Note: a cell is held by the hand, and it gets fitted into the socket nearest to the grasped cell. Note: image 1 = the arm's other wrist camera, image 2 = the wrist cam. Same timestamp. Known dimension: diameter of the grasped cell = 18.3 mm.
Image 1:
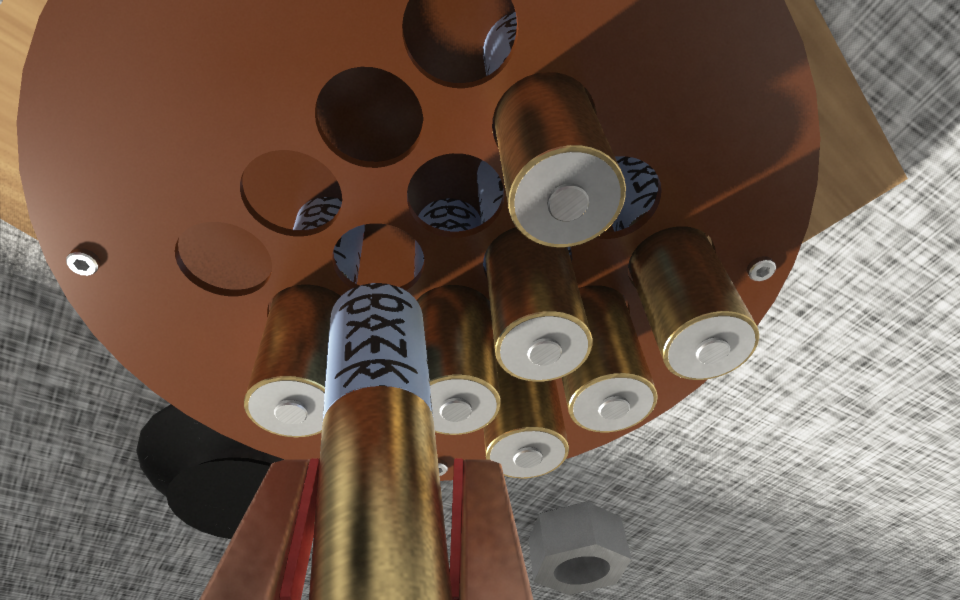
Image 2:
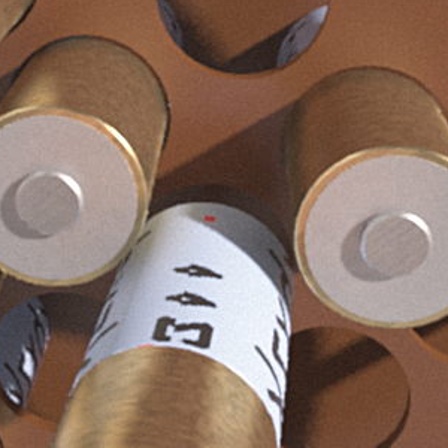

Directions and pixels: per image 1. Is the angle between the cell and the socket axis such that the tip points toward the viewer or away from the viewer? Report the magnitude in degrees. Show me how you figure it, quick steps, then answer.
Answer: Tip at [377, 319]
50 mm back along its center line: [380, 537]
If it were straight, that would be at [355, 551]
The difference has a component of 14.1 px toward the viewer
At about 3.71 px/mm, that's 14.1 / 3.71 = 3.8 mm
Its back end leans asin(3.8 / 50) = 4° that way, so its tip points away from the viewer
Final answer: 4° away

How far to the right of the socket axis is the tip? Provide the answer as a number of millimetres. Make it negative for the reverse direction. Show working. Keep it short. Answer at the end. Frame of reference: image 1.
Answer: Tip at [377, 319], socket at [378, 261]
Gap along the axis ≈ 14.0 mm
Pushed straight in, it lands at [381, 276]
Its miss has a component of 3.9 px to the right
Scale that way ≈ 4.69 px/mm
Offset = 3.9 / 4.69 = 0.8 mm
Final answer: 0.8

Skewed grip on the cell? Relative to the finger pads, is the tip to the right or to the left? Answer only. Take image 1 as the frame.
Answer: Left

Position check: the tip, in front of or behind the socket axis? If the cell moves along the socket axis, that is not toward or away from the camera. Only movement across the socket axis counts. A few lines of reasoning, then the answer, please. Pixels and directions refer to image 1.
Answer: Image 1: tip at [377, 319], socket at [378, 261]
Image 2: tip at [207, 279], socket at [210, 261]
Let g be the gap along the axis, d the offset away from image 1's camera, and s the offset to the right in image 1
s ≈ 0.8 mm
In image 1 it looks 11.5 mm out along the axis: 0.6 g + 0.8 d = 11.5
In image 2 it looks 2.0 mm out along the axis: 0.4 g - 0.9 d - 0.16 s = 2.0
Solving: g = 14.0 mm, d = 3.9 mm
Final answer: Behind
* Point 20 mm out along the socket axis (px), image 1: [372, 324]
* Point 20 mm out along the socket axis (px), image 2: [204, 339]
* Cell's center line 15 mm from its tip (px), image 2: [189, 353]
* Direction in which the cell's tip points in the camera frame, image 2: [0.19, -0.32, 0.93]
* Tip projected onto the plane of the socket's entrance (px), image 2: [211, 230]
